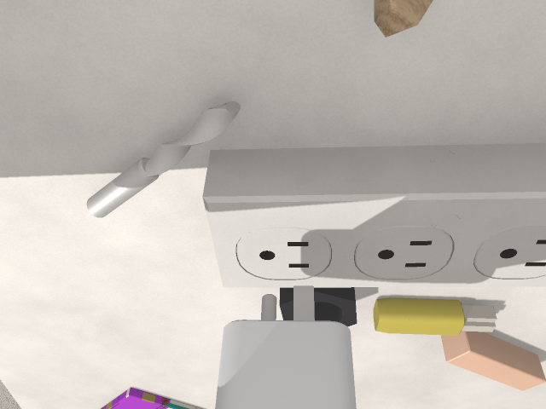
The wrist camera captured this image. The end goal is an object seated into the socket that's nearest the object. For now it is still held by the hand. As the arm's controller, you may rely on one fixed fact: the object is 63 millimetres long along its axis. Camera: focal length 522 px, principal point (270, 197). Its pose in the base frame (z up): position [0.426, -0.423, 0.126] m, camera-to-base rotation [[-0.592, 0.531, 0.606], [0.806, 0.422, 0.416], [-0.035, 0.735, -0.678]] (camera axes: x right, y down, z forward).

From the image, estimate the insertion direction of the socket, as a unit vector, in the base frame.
[0.00, 0.00, -1.00]

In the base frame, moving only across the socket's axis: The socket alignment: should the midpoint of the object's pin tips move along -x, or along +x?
+x

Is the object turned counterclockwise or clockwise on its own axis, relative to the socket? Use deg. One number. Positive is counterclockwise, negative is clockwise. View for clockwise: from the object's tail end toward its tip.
-2

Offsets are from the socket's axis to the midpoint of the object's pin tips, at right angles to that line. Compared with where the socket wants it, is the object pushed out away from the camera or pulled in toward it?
Pulled in

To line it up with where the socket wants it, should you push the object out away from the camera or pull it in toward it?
Push out

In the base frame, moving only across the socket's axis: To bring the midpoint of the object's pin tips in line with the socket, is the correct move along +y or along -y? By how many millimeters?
0.5 mm +y
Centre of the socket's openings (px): (283, 255)
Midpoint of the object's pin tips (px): (287, 297)
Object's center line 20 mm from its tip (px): (286, 354)
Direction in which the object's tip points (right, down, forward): [0.03, -0.73, 0.68]
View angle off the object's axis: 58°
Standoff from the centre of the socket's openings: 18.8 mm
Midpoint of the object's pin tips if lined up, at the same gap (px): (282, 301)
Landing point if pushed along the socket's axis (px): (288, 250)
